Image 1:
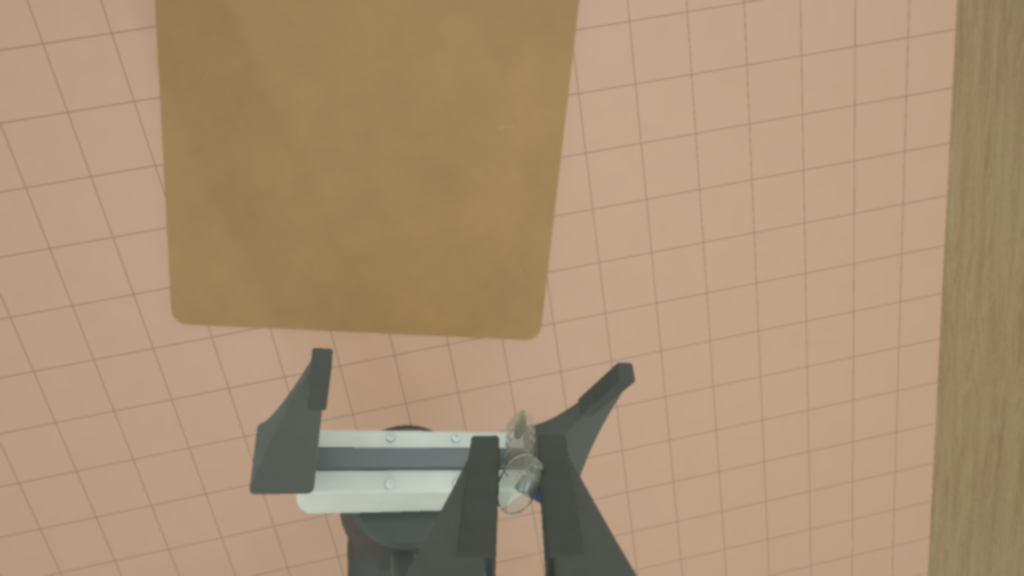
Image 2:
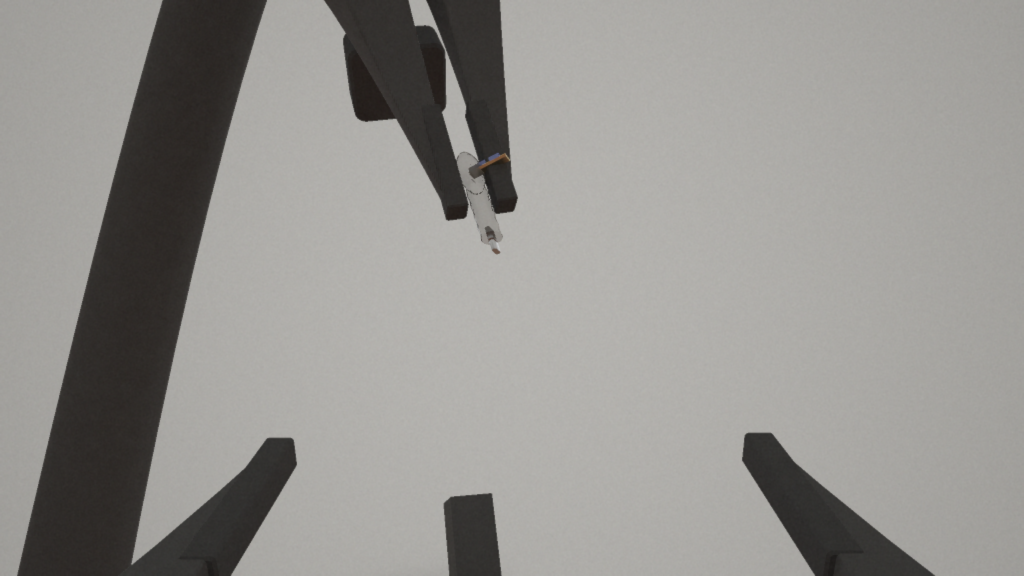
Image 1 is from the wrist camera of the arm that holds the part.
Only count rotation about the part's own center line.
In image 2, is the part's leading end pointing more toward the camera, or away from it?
Toward
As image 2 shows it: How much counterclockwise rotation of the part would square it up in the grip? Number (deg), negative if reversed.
-32
